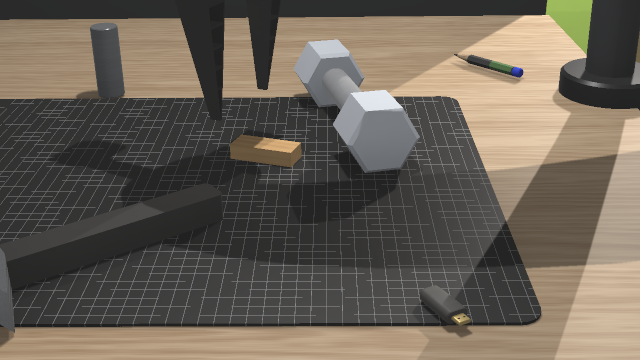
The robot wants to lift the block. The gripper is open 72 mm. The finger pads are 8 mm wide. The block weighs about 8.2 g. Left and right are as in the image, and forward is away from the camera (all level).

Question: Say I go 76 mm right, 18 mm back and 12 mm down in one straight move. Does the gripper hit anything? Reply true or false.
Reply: true
